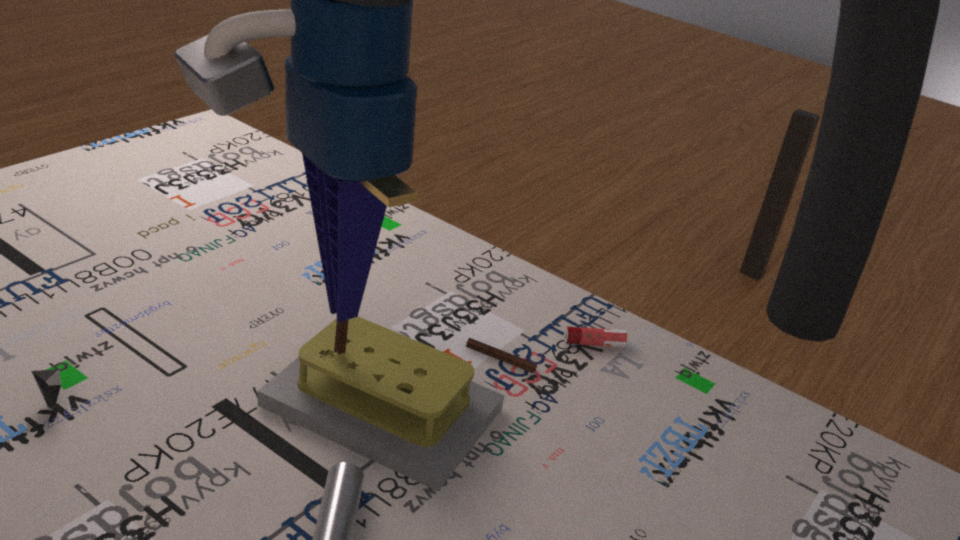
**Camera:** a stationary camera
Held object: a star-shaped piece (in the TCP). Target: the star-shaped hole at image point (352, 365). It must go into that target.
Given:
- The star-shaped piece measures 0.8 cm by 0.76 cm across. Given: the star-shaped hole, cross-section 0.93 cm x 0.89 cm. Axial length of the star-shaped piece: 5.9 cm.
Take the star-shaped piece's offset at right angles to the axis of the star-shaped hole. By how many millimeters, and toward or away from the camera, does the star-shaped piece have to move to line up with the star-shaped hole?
11.4 mm toward the camera.

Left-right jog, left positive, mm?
-9.0 mm

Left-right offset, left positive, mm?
9.0 mm

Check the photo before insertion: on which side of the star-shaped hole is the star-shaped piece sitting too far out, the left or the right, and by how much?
The left, 9.0 mm

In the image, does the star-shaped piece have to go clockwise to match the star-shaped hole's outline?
No.

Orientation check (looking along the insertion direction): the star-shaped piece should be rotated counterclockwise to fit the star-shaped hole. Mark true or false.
True

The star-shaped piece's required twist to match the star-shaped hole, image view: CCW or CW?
CCW
